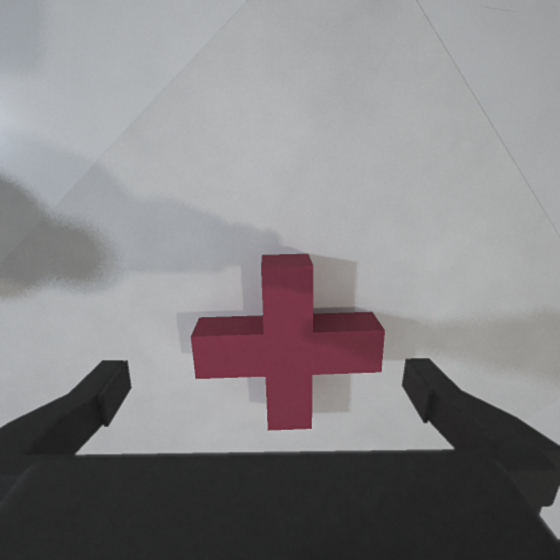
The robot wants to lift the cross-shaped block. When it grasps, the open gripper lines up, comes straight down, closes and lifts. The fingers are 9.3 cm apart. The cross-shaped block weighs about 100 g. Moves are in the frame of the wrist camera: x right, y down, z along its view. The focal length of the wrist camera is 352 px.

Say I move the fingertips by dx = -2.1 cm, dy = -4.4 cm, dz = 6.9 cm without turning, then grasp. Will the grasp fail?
Yes

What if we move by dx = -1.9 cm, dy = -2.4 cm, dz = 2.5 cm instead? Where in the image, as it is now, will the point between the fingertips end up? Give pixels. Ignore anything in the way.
(222, 299)

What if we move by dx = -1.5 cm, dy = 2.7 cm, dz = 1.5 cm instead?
(230, 432)

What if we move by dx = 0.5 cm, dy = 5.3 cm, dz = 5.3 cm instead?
(282, 452)

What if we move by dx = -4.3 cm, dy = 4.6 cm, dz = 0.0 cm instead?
(142, 506)

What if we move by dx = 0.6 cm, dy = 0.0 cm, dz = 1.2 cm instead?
(286, 364)

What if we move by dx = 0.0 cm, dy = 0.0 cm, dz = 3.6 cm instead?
(271, 351)

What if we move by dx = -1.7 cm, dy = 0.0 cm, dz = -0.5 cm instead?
(214, 376)
